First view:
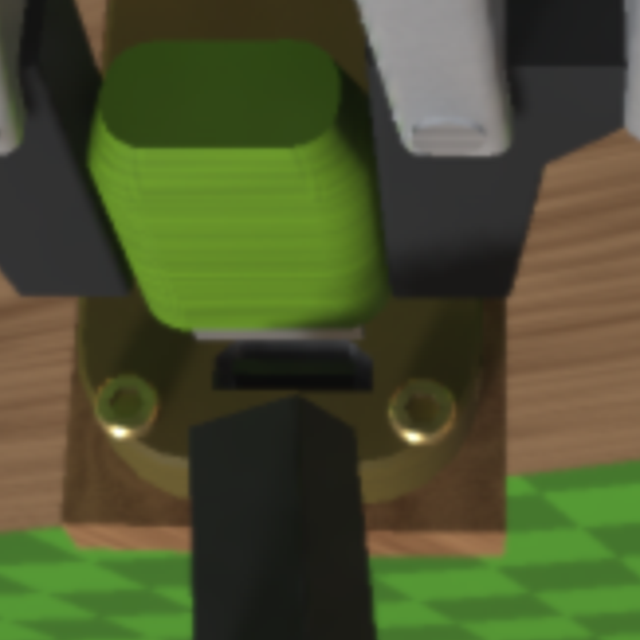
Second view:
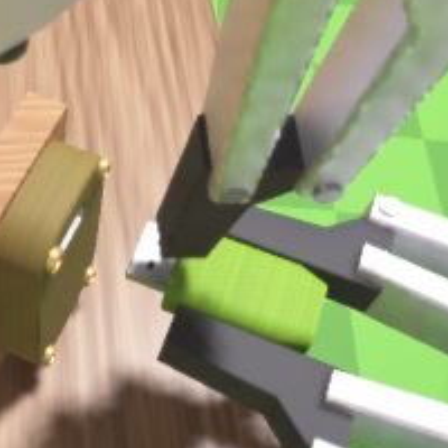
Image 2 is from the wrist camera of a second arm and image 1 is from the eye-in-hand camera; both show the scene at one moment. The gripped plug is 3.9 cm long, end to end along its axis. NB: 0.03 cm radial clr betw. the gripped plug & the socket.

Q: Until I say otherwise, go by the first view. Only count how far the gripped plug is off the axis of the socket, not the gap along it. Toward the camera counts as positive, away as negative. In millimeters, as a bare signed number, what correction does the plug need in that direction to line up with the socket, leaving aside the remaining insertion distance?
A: -0.7

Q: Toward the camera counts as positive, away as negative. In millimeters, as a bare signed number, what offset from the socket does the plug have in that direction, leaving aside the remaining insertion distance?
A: 0.7

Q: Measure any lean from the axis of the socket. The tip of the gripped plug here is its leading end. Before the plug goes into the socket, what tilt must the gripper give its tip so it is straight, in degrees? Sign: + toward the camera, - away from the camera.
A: -2.1°

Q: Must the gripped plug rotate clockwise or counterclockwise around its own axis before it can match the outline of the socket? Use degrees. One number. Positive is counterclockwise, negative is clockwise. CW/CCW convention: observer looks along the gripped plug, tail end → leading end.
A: -0.1
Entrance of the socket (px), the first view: (292, 364)
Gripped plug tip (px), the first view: (280, 315)
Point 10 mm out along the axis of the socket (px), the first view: (285, 327)
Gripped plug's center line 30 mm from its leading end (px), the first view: (236, 155)
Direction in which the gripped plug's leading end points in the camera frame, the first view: [0.00, 0.45, 0.89]
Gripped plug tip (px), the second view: (135, 251)
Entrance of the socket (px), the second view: (73, 228)
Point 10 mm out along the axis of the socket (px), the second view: (114, 245)
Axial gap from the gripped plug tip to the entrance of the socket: 14.8 mm
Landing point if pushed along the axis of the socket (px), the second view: (73, 226)
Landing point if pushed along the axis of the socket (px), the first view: (292, 372)
